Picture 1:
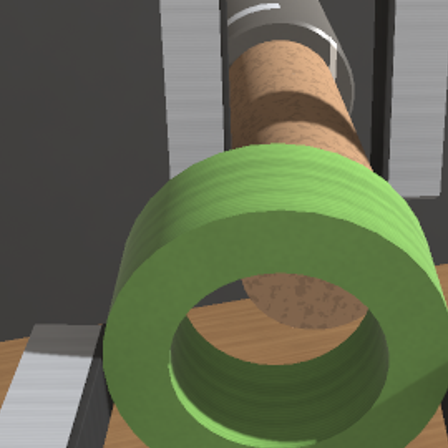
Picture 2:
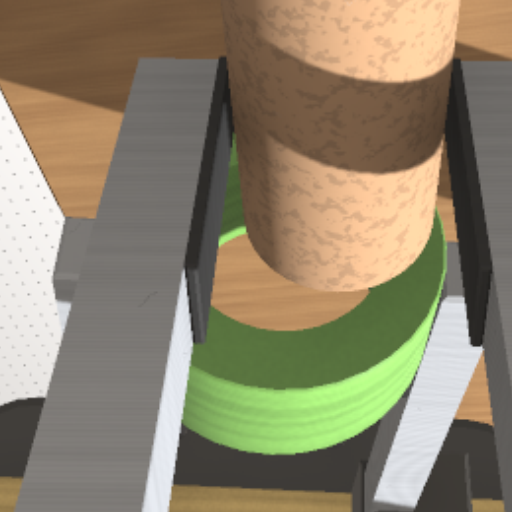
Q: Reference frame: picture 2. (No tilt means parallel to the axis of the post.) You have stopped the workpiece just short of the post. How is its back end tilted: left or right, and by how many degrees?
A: Left, 4°
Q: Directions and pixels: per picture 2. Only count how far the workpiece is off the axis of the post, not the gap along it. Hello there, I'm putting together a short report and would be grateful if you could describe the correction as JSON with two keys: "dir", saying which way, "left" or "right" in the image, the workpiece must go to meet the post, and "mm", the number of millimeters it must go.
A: {"dir": "right", "mm": 6}
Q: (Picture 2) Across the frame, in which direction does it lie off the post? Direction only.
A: left
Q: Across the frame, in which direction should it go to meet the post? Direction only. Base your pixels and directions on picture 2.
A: right
